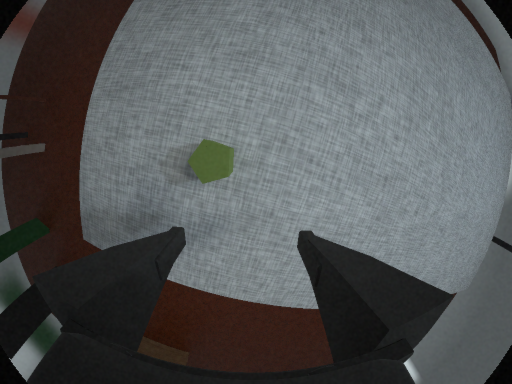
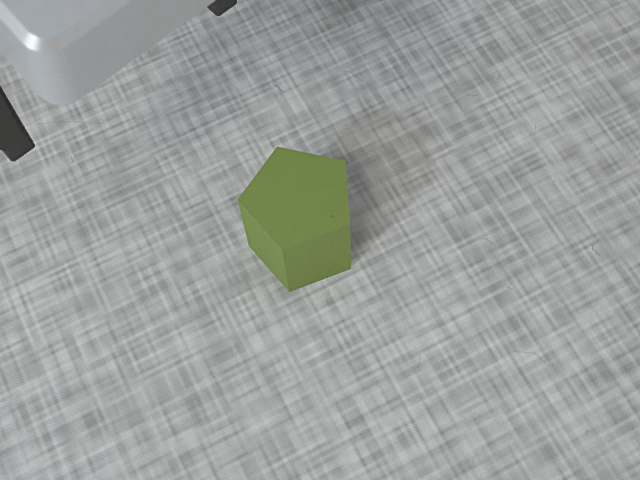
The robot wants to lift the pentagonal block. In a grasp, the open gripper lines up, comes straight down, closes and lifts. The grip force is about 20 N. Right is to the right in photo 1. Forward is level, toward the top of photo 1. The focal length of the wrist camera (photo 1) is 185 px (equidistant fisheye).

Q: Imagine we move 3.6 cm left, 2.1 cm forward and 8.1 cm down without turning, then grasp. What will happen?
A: It's held firmly, and lifts cleanly.
